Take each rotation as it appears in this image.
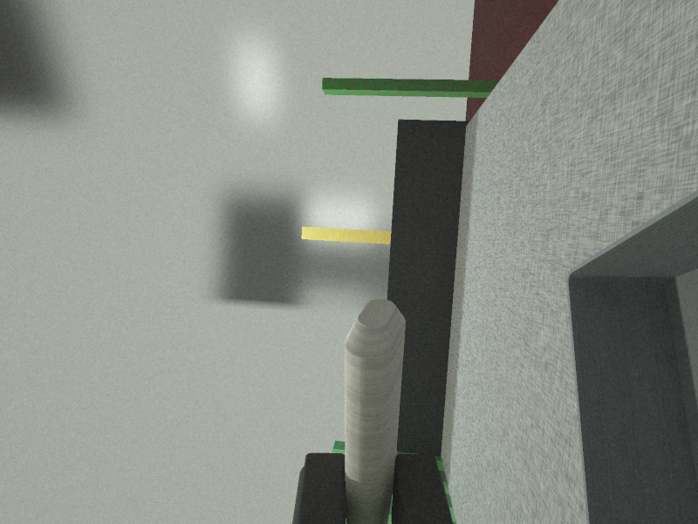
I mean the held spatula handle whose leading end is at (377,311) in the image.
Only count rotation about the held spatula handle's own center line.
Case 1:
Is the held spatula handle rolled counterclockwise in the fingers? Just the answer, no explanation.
No

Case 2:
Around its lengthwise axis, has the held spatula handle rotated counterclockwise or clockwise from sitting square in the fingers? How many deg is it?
Clockwise, 21°
